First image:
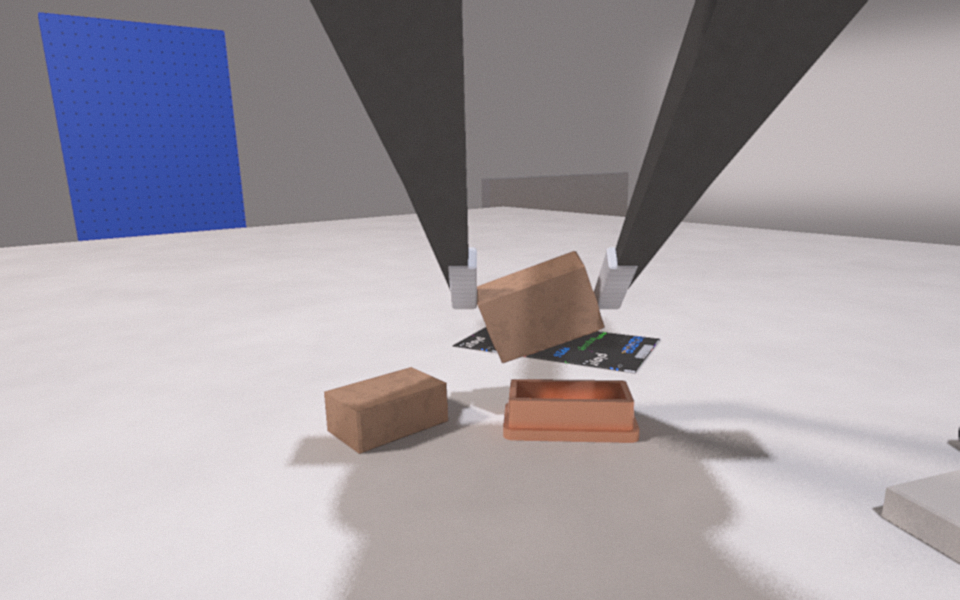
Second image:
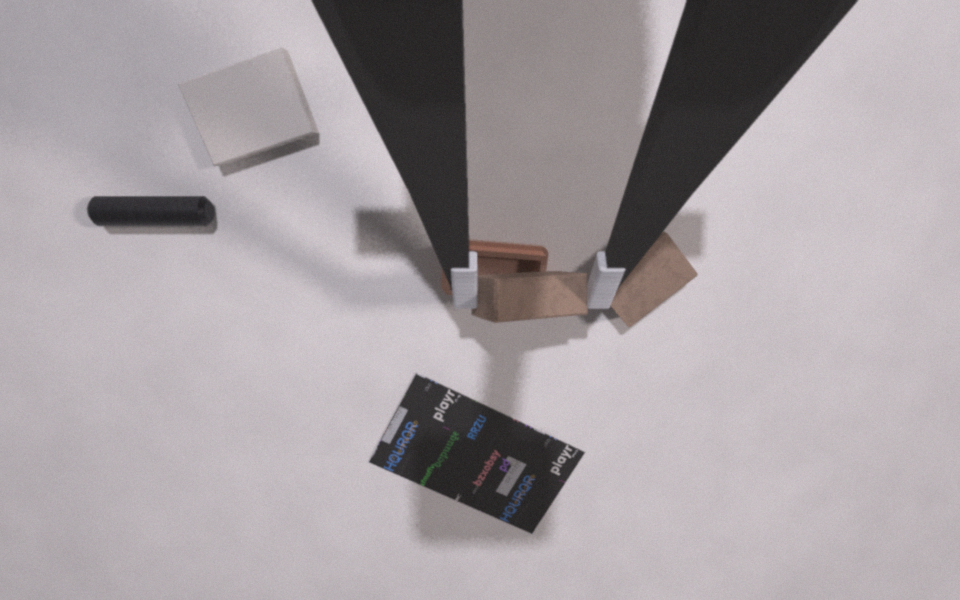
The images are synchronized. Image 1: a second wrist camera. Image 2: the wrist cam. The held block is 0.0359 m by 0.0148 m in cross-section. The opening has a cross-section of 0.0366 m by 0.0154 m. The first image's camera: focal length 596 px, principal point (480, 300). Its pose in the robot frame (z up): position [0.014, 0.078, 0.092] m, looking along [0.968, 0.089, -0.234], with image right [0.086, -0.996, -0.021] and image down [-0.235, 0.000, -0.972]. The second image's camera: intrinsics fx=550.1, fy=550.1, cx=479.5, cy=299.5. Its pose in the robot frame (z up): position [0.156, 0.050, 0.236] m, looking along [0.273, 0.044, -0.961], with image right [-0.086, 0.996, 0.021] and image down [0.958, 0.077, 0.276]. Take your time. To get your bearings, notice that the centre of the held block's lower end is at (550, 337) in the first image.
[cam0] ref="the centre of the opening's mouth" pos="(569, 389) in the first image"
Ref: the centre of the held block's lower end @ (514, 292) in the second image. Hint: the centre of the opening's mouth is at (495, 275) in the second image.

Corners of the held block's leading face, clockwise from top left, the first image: (502, 345), (594, 312), (602, 328), (504, 363)
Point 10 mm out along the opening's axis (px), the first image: (569, 362)
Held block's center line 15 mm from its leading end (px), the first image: (536, 299)
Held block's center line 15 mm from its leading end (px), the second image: (531, 295)
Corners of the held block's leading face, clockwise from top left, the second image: (471, 277), (553, 272), (553, 305), (473, 312)
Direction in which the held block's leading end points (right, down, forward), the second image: [-0.36, -0.09, 0.93]
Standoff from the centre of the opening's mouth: 18.3 mm
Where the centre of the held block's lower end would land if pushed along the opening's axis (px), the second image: (510, 280)
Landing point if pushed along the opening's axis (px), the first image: (550, 387)

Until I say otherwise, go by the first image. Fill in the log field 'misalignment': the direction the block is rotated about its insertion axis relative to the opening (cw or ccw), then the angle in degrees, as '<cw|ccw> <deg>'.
ccw 5

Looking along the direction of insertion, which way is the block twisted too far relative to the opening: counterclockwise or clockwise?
counterclockwise

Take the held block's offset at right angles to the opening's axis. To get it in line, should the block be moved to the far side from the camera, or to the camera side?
To the camera side, 1.5 mm.

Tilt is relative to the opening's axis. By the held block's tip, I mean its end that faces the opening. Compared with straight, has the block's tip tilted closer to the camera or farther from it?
Farther from the camera.

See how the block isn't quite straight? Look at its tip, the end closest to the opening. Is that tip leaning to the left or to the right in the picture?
Right
